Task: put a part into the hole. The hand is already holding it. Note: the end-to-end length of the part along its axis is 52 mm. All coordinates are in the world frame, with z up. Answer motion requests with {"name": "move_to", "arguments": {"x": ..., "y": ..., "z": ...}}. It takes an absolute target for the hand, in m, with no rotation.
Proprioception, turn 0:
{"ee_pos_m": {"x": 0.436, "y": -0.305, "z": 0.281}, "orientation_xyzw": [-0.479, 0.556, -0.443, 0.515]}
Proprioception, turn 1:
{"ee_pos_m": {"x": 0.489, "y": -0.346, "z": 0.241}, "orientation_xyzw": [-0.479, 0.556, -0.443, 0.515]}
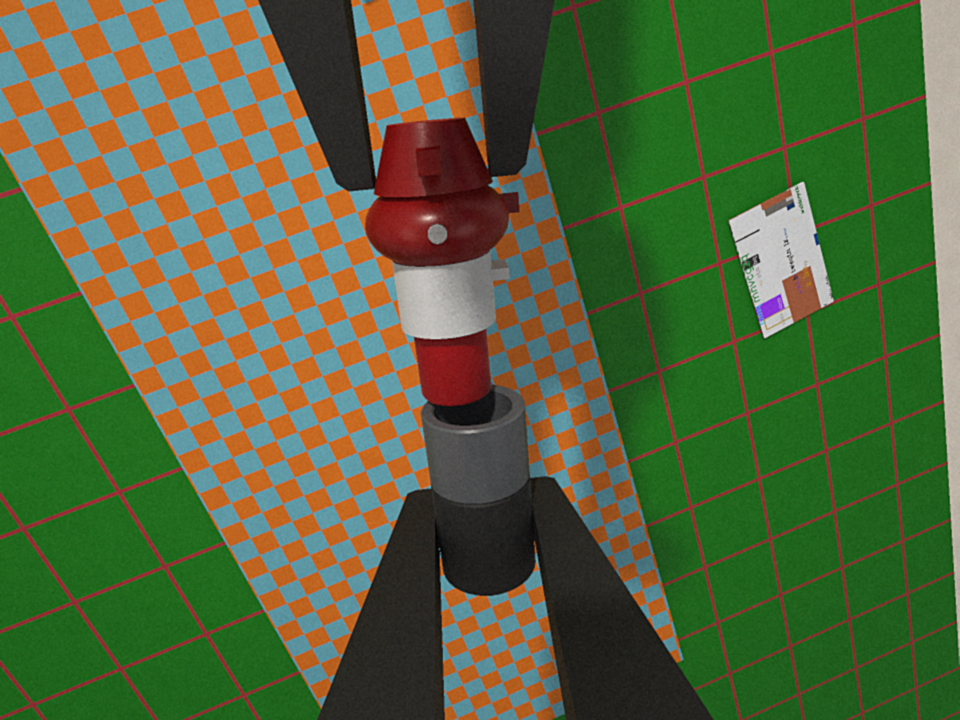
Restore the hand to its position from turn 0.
{"name": "move_to", "arguments": {"x": 0.436, "y": -0.305, "z": 0.281}}
